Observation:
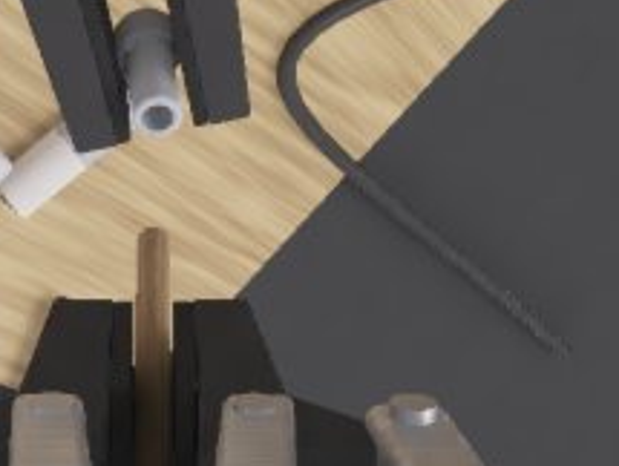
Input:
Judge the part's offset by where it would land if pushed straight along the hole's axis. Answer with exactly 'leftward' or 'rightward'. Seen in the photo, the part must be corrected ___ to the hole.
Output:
rightward
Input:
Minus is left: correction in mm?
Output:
3.2 mm
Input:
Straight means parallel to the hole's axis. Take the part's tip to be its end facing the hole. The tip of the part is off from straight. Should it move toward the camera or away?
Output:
toward
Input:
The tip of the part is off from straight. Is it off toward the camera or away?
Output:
away
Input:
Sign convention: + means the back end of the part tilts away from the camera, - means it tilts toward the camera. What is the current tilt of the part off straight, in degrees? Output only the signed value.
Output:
-12
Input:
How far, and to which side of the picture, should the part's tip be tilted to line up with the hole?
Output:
4° to the left
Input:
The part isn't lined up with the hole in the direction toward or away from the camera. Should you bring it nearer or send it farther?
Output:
Farther
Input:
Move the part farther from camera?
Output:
Yes
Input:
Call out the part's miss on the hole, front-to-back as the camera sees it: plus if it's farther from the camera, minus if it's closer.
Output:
-2.0 mm
